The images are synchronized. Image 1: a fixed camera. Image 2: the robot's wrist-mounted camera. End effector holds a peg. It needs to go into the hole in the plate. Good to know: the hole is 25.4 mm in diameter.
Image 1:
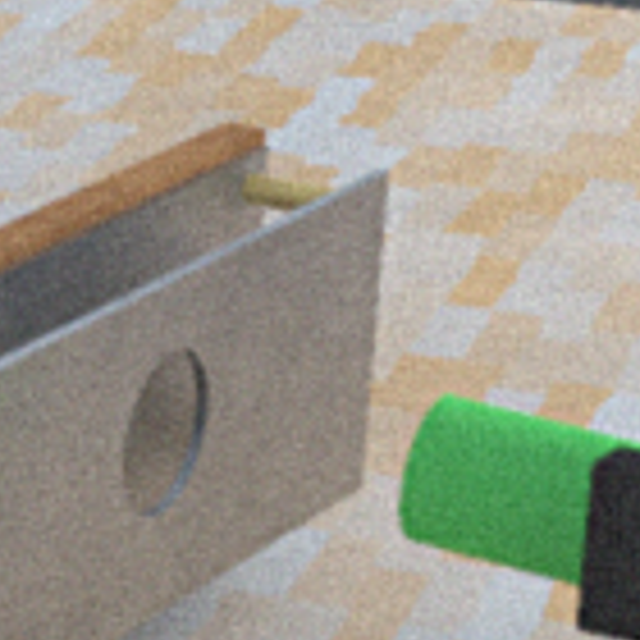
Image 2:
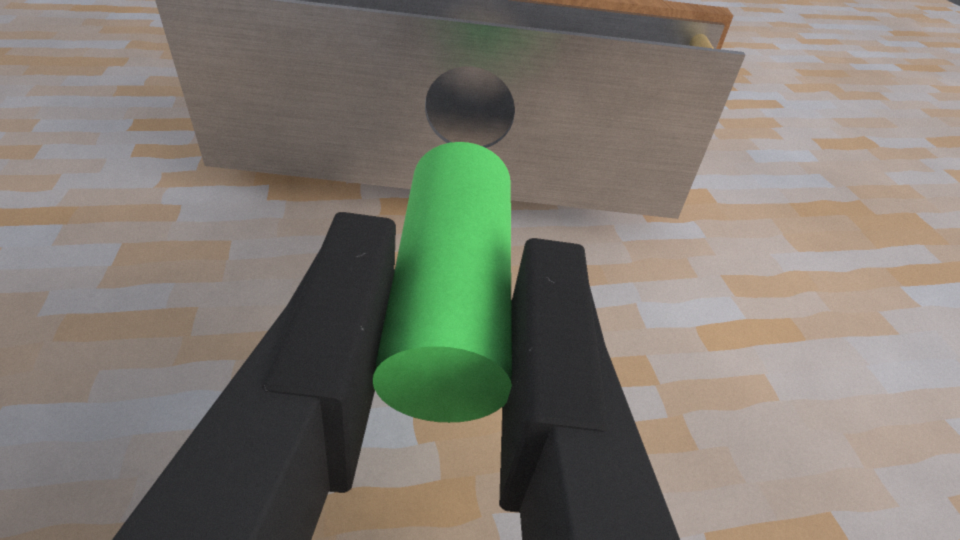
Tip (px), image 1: (430,467)
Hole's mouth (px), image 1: (166,433)
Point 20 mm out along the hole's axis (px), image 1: (289,462)
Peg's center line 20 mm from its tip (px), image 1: (564,502)
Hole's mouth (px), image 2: (469,110)
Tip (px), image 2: (461,183)
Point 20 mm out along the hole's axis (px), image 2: (462,147)
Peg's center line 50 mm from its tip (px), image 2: (443,376)
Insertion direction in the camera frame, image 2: [0.07, -0.67, 0.74]
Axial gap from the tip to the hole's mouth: 41.2 mm
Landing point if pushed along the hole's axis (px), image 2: (476,98)
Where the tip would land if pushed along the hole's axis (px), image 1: (173,406)
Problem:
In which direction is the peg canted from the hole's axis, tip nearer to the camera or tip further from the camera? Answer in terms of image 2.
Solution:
Nearer
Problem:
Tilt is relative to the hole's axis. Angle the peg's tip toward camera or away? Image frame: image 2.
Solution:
away
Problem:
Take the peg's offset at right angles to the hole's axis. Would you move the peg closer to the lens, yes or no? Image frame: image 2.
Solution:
No
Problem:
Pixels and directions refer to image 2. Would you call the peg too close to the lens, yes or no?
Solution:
Yes
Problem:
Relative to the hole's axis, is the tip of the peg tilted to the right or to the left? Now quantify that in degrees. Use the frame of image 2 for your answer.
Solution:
Left, 2.6°
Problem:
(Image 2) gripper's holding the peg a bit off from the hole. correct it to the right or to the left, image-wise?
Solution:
to the left
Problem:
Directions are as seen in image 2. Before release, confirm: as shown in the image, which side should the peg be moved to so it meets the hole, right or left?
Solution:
Left
